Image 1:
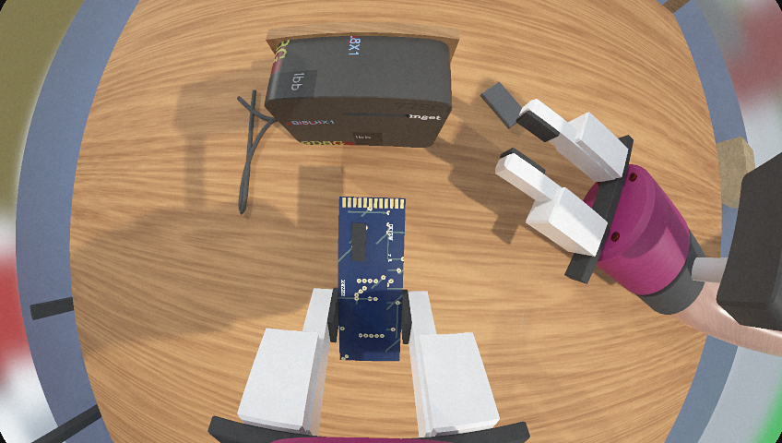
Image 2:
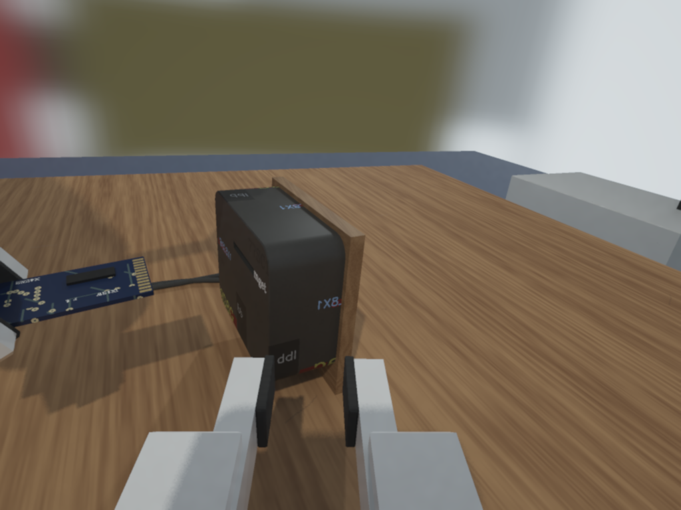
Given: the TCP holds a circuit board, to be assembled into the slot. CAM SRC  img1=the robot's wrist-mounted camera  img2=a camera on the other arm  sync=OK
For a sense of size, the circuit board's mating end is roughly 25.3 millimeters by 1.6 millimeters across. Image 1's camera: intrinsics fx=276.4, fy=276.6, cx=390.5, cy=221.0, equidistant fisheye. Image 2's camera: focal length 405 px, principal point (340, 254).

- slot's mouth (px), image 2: (243, 257)
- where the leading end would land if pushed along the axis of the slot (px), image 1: (376, 115)
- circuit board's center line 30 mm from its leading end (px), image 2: (46, 295)
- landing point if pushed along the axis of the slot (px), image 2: (243, 259)
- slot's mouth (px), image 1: (375, 114)
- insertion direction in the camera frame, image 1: [0.04, -1.00, 0.03]
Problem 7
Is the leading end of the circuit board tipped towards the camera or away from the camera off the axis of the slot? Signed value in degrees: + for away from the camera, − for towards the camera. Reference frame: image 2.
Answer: -1
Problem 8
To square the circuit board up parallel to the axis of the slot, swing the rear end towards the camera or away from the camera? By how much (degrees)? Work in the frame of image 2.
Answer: towards, 1°
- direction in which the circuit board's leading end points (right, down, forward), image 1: [0.03, -1.00, -0.03]
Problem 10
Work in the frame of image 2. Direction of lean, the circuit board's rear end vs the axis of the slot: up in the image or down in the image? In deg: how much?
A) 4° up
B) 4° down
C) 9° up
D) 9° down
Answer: B
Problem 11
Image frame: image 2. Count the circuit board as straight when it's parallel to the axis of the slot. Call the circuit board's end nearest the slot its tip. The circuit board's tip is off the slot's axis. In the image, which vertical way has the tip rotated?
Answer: Up
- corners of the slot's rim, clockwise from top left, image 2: (233, 240), (253, 269), (253, 276), (233, 247)
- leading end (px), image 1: (372, 197)
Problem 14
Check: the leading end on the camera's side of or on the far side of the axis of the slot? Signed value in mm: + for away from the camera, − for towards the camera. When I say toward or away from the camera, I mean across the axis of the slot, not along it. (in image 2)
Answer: 0
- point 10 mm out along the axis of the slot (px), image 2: (216, 261)
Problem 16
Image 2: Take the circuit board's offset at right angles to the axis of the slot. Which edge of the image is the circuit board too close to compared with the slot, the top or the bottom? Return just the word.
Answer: bottom
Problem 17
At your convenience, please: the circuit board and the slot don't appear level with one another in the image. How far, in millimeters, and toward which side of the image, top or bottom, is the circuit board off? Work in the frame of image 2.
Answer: Toward the bottom, 1 mm
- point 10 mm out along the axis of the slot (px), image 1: (373, 137)
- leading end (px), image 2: (148, 274)
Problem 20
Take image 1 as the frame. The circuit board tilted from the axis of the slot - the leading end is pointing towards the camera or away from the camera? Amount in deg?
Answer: towards, 4°
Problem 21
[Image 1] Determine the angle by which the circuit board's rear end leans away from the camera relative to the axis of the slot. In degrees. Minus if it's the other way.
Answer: 4
